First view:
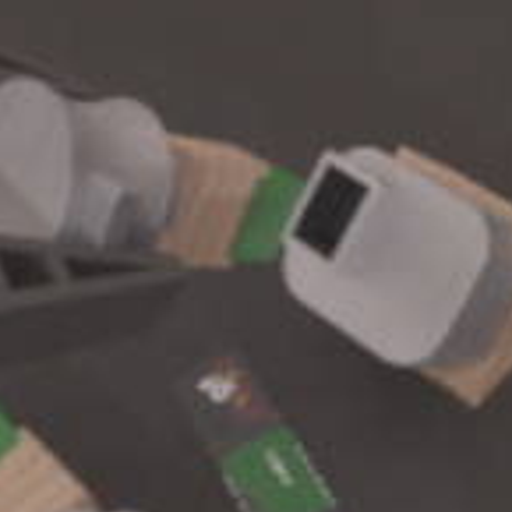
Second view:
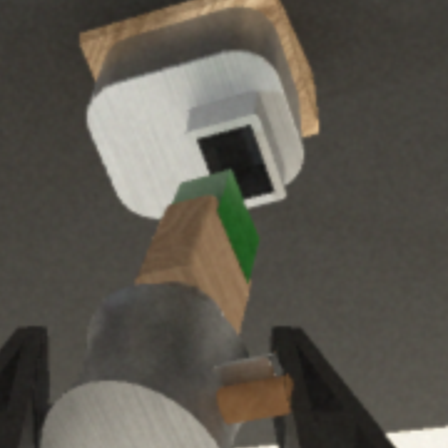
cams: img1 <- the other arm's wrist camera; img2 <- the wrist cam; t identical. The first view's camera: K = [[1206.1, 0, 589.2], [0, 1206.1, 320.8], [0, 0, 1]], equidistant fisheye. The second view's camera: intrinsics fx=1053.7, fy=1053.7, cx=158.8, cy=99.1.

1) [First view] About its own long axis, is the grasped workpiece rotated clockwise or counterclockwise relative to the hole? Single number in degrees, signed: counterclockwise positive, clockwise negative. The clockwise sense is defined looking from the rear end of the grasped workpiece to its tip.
3.2
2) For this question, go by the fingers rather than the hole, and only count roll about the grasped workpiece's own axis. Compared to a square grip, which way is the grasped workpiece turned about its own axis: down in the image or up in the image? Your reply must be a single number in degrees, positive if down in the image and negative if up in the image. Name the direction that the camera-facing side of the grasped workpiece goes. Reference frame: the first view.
-22.5
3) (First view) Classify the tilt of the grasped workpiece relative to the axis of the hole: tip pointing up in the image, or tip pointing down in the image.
Up
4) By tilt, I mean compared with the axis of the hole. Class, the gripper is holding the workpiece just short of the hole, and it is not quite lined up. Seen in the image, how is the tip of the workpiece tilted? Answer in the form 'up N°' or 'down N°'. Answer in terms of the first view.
up 5.9°
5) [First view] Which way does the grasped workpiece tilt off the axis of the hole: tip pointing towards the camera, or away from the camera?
Away
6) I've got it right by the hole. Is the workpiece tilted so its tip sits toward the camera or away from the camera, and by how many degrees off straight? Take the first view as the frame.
Tip away from the camera, 4.9°
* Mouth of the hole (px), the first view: (329, 211)
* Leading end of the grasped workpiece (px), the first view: (269, 210)
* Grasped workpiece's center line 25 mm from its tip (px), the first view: (205, 204)
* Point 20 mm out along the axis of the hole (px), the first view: (283, 196)
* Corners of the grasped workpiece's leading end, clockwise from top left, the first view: (265, 164), (305, 185), (274, 258), (235, 235)
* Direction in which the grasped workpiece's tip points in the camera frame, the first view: [0.30, -0.03, 0.95]
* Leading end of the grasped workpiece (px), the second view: (220, 208)
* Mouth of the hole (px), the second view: (236, 165)
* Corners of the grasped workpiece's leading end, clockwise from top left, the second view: (183, 182), (231, 169), (258, 235), (210, 246)
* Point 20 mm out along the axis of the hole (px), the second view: (234, 208)
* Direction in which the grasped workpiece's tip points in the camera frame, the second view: [0.21, -0.40, 0.89]
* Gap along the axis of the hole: 25 mm
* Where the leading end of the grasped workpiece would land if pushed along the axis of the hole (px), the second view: (224, 155)
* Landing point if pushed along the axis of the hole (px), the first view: (328, 228)
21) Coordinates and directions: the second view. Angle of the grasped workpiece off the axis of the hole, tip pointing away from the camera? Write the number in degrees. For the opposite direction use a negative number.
2.3
